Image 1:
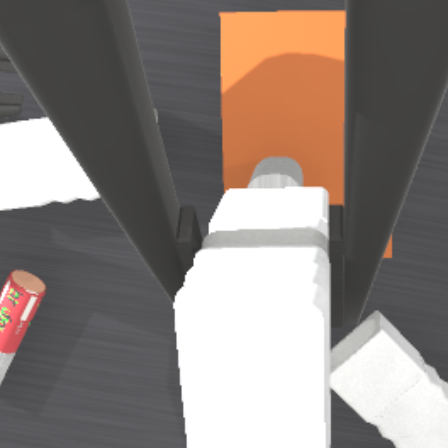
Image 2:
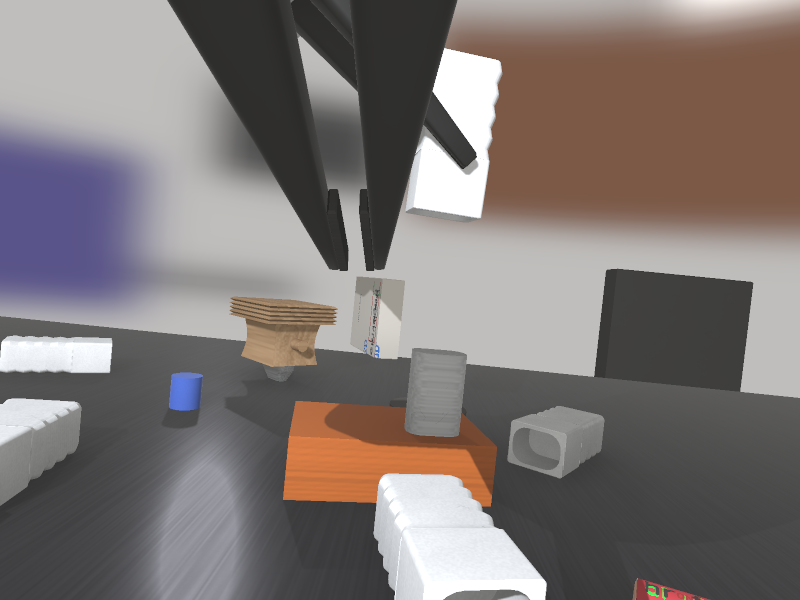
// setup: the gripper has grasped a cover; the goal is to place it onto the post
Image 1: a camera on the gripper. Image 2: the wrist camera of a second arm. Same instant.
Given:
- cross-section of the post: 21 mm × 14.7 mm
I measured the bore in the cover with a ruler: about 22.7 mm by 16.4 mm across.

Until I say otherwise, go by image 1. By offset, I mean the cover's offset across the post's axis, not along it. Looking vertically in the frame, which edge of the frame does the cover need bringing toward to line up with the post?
The bottom edge
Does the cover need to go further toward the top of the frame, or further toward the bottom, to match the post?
Further toward the bottom
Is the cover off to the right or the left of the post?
It's off to the right.
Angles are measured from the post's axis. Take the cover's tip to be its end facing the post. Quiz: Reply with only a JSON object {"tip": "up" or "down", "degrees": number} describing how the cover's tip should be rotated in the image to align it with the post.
{"tip": "down", "degrees": 2}
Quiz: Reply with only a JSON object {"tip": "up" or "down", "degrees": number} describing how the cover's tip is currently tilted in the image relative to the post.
{"tip": "up", "degrees": 2}
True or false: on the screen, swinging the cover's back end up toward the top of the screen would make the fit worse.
False
